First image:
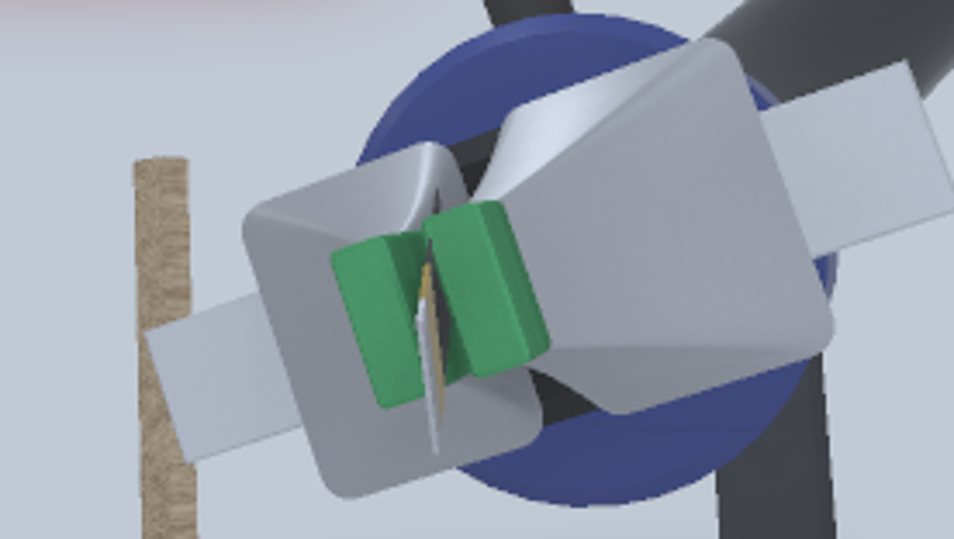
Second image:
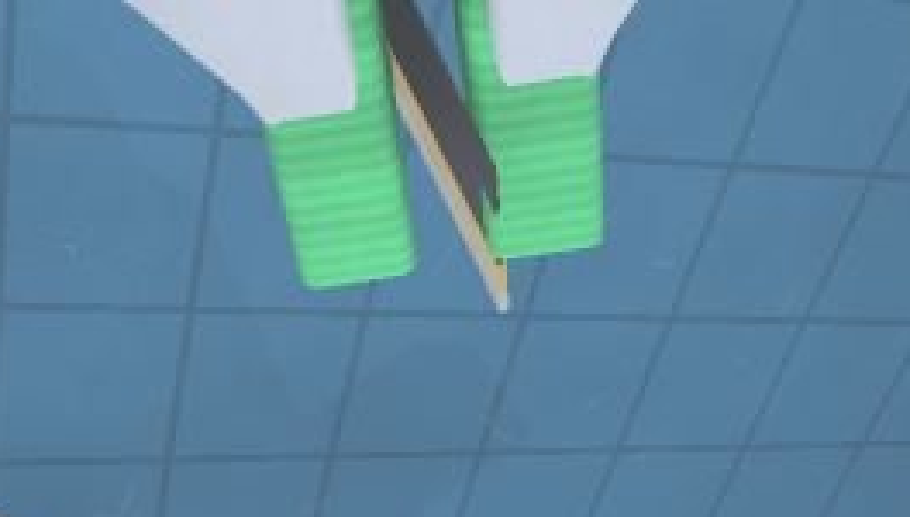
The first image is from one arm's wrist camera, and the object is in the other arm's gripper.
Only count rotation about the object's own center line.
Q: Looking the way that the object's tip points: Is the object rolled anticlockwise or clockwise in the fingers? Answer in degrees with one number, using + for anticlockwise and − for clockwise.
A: 18.6

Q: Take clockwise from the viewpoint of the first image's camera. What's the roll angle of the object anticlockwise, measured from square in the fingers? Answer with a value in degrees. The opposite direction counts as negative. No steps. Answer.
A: -18.6

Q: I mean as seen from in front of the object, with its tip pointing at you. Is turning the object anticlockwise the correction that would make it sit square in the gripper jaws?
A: Yes

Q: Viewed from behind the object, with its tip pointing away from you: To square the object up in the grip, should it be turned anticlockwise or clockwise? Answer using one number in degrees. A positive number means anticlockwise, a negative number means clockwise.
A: -18.6
